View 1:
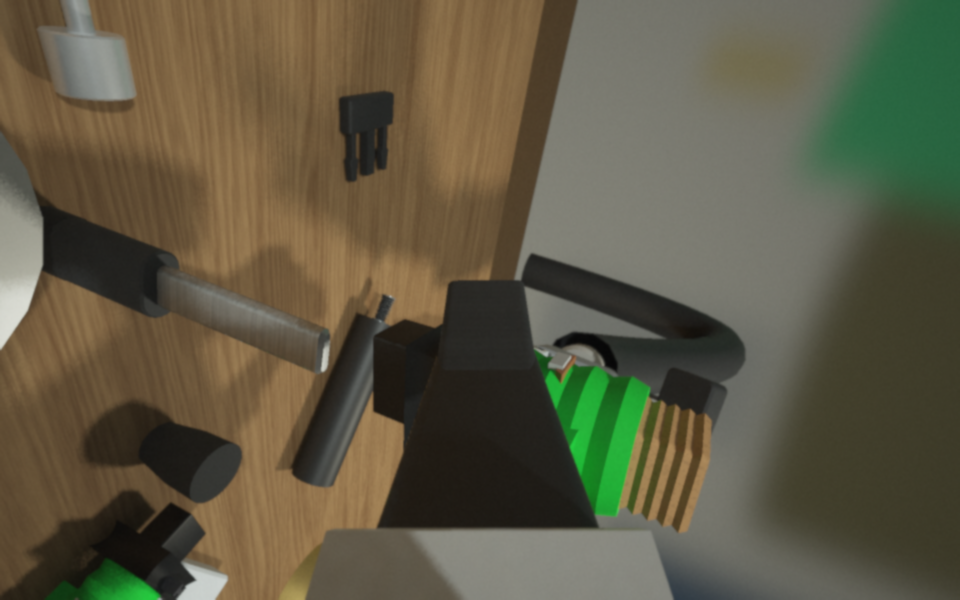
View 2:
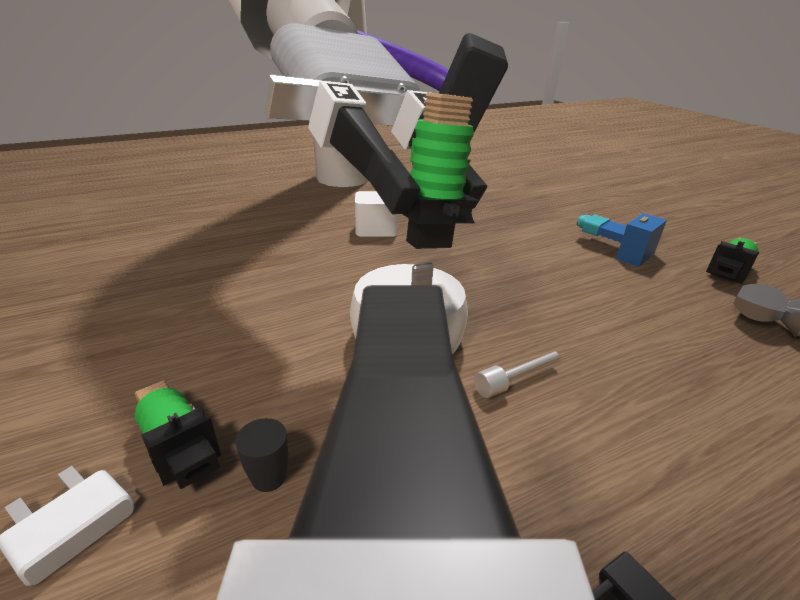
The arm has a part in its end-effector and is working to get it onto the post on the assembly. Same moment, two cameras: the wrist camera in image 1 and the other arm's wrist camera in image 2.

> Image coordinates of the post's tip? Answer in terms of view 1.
(325, 353)
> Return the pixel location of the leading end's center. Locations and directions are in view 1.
(389, 364)
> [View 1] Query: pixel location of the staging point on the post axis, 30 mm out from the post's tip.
(446, 402)
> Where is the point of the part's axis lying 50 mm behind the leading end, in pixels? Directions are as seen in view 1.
(611, 442)
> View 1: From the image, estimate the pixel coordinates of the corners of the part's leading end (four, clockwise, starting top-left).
(372, 335), (405, 317), (403, 389), (371, 413)
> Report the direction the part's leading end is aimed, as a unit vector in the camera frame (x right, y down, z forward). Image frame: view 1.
[-0.89, -0.23, 0.40]
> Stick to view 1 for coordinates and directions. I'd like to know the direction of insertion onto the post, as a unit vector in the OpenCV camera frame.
[-0.92, -0.31, 0.25]
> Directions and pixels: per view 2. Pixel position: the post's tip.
(423, 264)
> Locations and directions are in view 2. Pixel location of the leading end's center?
(428, 244)
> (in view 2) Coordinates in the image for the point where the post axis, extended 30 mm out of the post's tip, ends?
(426, 207)
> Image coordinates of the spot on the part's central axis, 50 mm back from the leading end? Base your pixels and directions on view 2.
(444, 132)
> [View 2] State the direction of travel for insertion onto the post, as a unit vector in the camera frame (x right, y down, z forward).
[-0.03, 0.83, 0.56]
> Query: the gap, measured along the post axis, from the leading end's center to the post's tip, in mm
13.2 mm
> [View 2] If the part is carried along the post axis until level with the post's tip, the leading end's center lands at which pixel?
(426, 268)
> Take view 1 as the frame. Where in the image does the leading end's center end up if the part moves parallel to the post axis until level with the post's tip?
(339, 344)
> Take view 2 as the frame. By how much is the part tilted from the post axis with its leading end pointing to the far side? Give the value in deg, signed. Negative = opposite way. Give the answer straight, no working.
-9
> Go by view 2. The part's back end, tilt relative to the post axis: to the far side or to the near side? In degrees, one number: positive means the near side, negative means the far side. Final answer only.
-9
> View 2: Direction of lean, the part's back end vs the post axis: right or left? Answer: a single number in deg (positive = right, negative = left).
+4
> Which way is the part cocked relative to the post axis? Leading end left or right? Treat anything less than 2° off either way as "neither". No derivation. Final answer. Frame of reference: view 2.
Left
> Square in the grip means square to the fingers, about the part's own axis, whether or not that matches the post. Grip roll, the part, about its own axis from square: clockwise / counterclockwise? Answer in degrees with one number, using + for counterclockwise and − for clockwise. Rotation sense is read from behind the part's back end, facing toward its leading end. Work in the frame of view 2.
-12
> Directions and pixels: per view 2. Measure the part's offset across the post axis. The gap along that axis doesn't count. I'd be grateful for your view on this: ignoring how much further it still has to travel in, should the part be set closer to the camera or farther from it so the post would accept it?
farther
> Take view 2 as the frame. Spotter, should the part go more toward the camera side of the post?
No
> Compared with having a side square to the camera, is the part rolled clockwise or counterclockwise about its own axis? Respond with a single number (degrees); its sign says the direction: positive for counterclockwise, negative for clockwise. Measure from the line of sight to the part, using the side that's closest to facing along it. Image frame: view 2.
+29
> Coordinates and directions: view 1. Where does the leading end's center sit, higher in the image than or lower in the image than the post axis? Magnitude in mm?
Higher, 2.8 mm
